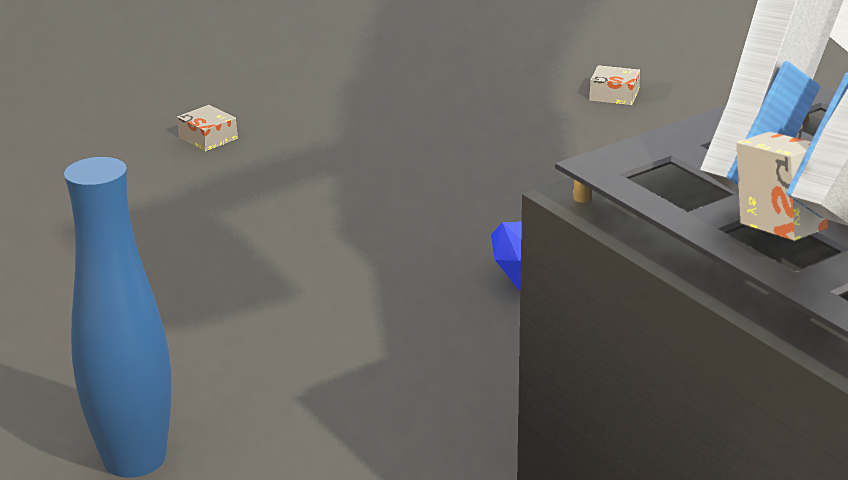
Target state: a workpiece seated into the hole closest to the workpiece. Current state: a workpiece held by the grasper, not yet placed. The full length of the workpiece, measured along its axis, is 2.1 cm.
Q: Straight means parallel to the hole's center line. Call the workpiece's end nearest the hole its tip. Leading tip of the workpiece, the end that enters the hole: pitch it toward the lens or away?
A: Away

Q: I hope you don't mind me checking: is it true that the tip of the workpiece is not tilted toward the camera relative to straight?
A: No

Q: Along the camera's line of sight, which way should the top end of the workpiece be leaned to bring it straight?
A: Toward the camera

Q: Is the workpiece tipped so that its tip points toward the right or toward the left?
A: Its tip points toward the right.

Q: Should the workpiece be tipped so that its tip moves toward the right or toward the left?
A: Its tip should move toward the left.

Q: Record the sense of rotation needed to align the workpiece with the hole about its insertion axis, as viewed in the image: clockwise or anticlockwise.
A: anticlockwise

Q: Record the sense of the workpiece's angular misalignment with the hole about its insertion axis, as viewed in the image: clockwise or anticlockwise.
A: clockwise

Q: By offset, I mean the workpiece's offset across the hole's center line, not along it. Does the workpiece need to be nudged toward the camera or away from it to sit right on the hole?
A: Toward it

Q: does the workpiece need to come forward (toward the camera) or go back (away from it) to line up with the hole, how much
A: forward, 0.9 mm
